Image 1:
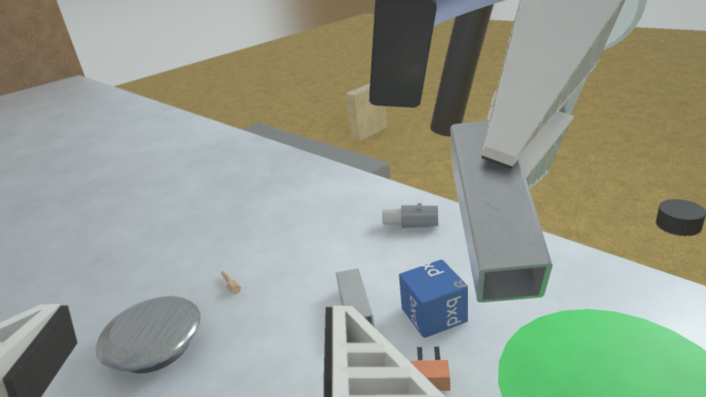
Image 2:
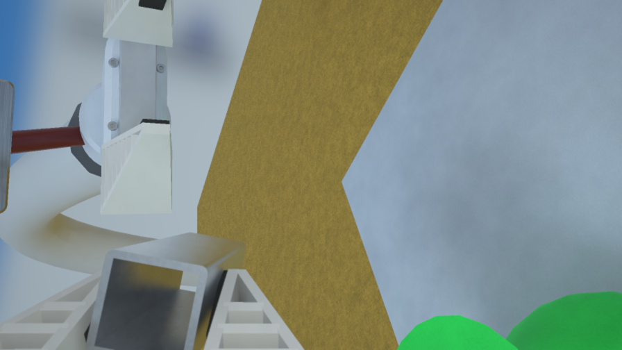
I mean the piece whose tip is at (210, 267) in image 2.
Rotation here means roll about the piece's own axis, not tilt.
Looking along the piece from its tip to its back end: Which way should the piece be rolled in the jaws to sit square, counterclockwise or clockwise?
Clockwise
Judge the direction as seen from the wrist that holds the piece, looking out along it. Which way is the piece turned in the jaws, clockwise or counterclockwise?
Clockwise
